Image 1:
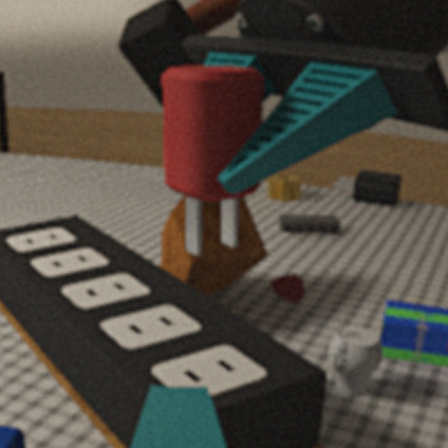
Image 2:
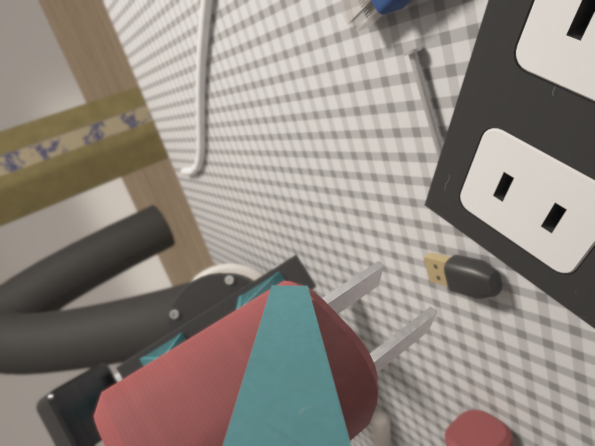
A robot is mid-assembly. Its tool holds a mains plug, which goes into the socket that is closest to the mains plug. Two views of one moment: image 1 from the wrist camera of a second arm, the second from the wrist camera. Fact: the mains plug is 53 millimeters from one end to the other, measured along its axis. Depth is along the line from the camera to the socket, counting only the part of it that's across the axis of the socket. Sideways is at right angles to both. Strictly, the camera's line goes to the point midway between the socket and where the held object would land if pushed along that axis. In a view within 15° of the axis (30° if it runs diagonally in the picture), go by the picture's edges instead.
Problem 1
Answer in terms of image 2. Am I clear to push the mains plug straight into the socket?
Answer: Yes. It's lined up and straight, so guide it straight in.
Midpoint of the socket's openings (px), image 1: [209, 370]
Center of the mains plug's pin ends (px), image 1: [211, 249]
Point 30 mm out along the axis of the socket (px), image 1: [210, 284]
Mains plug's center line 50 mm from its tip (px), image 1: [212, 79]
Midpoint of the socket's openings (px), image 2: [527, 202]
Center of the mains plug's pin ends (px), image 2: [404, 294]
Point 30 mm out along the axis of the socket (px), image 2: [441, 265]
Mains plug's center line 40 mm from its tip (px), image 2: [218, 430]
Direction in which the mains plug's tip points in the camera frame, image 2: [0.79, -0.43, 0.43]
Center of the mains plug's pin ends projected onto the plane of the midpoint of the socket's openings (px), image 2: [529, 202]
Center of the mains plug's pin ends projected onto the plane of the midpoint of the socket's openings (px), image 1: [210, 370]
